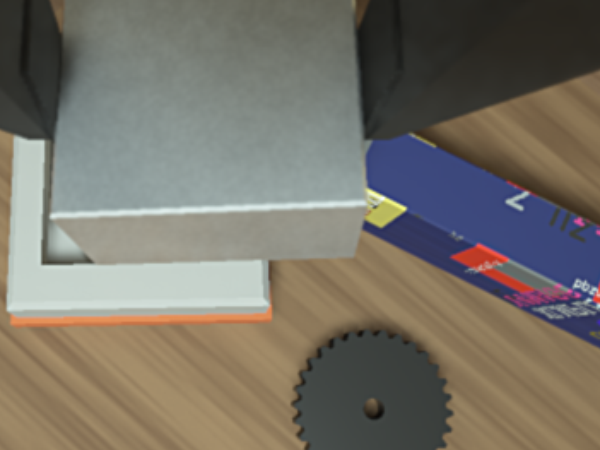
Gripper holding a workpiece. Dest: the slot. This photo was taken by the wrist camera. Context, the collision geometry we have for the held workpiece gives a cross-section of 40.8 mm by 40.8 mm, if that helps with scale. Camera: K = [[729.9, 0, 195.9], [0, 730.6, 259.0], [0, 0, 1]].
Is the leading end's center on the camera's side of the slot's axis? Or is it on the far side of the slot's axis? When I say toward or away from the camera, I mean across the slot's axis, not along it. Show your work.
Leading end at (222, 144), slot at (120, 188)
Gap along the axis ≈ 72.9 mm
Pushed straight in, it lands at (211, 253)
Its miss has a component of 75.2 px towards the camera
Scale that way ≈ 3.6 px/mm
Offset = 75.2 / 3.6 = 20.9 mm
Answer: Camera's side
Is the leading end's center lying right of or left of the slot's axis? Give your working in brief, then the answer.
Leading end at (222, 144), slot at (120, 188)
Gap along the axis ≈ 72.9 mm
Pushed straight in, it lands at (211, 253)
Its miss has a component of 81.9 px right
Scale that way ≈ 3.76 px/mm
Offset = 81.9 / 3.76 = 21.8 mm
Answer: Right
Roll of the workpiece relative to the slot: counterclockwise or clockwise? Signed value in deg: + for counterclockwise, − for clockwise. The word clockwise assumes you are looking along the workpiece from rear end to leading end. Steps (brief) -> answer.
Across its leading end, its midline runs from (105, 150) to (344, 137)
Matched to the slot, that would run from (105, 152) to (344, 135)
So it's rolled about 1° clockwise
Answer: -1
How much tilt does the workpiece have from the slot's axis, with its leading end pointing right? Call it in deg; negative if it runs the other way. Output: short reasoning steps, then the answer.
Leading end at (222, 144)
20 mm back along its center line: (208, 84)
If it were straight, that would be at (228, 87)
The difference has a component of 19.0 px left
At about 7.12 px/mm, that's 19.0 / 7.12 = 2.7 mm
Its rear end leans asin(2.7 / 20) = 8° that way, so its leading end points right
Answer: 8
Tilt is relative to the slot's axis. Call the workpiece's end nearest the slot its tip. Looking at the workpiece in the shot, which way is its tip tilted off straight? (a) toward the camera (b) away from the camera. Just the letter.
a
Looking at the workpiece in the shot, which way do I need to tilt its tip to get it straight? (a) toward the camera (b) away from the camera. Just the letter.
b
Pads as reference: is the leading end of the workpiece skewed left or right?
Right
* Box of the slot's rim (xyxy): [40, 115, 200, 265]
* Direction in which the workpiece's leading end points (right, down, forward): [0.13, 0.27, 0.95]
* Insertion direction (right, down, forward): [0.00, 0.24, 0.97]
